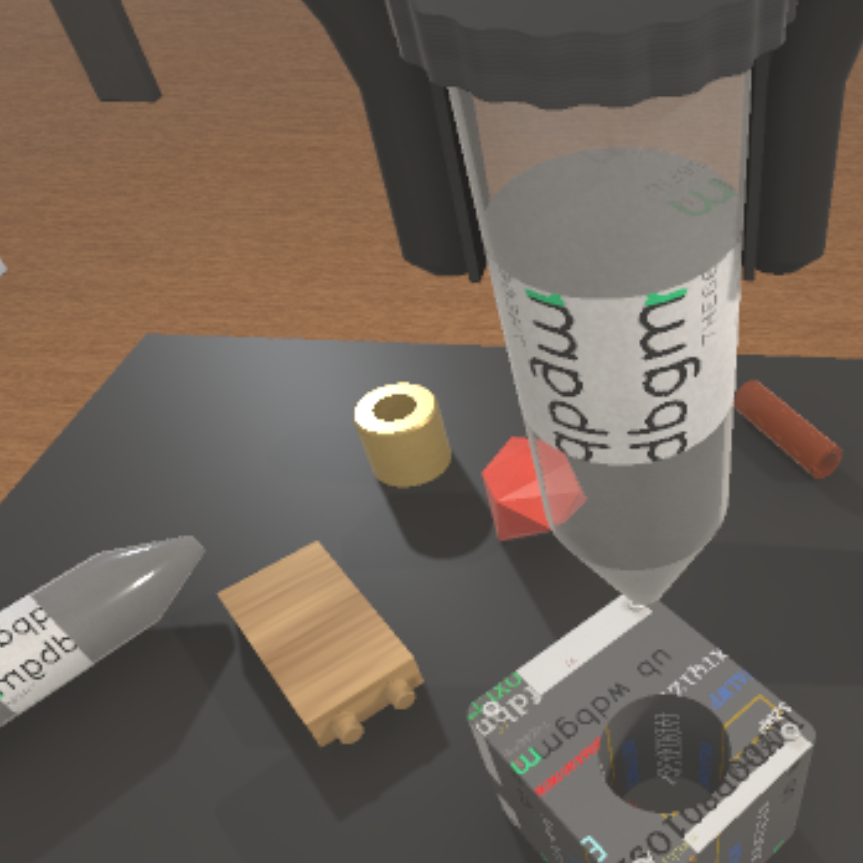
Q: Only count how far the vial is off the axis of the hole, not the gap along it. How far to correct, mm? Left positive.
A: -2 mm
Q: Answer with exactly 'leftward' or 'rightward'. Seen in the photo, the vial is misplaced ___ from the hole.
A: leftward
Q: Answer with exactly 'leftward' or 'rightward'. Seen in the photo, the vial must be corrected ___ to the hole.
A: rightward
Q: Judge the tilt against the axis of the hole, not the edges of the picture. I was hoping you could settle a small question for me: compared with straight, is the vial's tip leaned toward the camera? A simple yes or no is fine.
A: No
